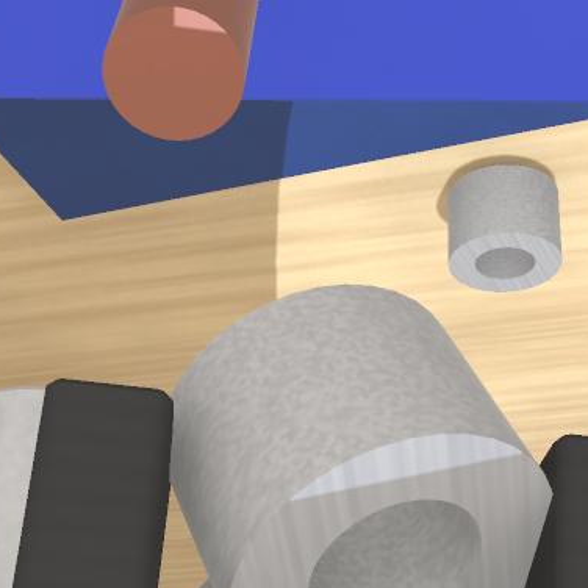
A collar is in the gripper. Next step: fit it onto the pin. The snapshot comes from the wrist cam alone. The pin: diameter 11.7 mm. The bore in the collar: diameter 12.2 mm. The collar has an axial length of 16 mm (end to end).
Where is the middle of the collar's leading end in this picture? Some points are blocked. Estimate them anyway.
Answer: (310, 412)
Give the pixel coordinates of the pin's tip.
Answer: (173, 75)
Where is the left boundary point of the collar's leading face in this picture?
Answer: (160, 427)
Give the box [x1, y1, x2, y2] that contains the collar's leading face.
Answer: [159, 281, 453, 526]
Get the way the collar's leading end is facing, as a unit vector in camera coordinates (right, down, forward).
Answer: [-0.33, -0.63, 0.70]
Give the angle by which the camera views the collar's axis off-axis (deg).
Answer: 45
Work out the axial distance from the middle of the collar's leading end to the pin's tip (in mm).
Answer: 27.1
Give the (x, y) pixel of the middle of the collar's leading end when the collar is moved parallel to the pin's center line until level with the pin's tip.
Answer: (321, 225)
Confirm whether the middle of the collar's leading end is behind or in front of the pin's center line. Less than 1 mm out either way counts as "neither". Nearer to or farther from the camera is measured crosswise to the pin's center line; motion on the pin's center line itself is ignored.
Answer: behind
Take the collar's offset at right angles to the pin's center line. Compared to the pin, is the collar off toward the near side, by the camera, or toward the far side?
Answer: Toward the far side, 11.8 mm.
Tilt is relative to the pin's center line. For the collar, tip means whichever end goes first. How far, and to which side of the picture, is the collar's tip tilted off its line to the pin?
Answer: 22° to the left
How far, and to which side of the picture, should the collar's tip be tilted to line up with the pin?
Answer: 22° to the right
